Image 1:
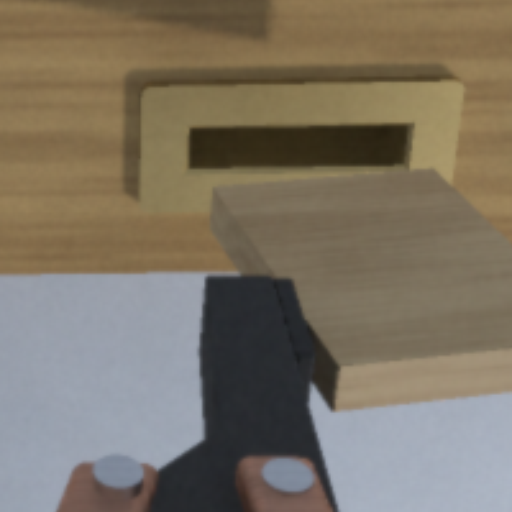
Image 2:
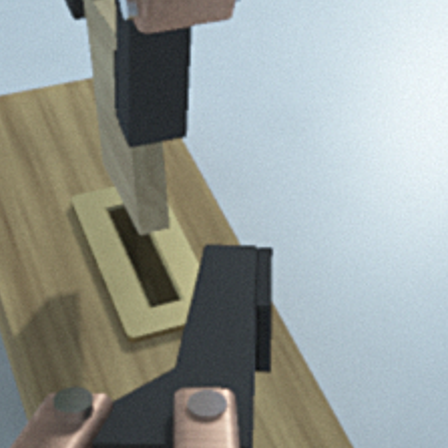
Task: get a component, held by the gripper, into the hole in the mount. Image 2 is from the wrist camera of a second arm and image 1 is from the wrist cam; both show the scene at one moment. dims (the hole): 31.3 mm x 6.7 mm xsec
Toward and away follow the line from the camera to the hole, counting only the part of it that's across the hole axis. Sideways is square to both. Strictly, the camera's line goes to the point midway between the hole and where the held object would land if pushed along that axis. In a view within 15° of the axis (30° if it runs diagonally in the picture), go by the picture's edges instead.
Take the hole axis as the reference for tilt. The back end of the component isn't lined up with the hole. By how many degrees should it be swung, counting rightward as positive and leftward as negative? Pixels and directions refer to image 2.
+4.0°

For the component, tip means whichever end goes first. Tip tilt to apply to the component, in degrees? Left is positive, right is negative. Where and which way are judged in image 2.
+4.0°

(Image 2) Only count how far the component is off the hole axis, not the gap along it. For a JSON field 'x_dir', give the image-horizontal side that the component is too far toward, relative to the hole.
left

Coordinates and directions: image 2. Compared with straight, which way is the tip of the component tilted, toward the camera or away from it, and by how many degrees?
Toward the camera, 11.2°

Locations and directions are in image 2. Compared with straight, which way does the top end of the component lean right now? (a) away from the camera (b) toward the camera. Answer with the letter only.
a

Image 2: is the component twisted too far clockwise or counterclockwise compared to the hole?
clockwise
